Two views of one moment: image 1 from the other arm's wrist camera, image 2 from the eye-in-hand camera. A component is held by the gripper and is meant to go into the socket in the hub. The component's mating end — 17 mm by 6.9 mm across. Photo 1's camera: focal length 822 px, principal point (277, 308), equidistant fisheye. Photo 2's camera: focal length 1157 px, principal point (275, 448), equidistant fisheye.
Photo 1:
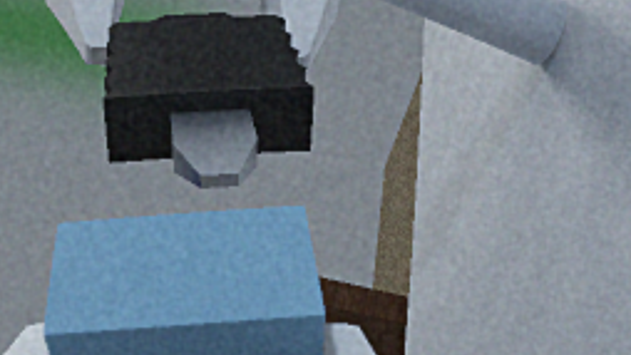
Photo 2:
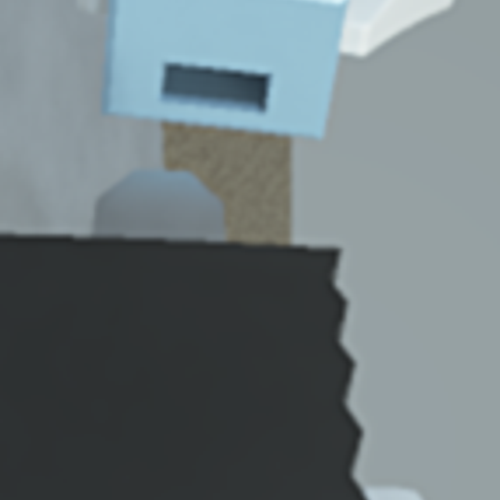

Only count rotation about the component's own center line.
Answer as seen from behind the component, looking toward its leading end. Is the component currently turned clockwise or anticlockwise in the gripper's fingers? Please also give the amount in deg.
5 deg clockwise

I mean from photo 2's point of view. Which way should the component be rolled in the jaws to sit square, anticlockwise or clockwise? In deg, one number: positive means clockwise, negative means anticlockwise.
-5

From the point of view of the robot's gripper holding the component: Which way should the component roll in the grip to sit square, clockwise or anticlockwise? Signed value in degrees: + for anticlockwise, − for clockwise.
5
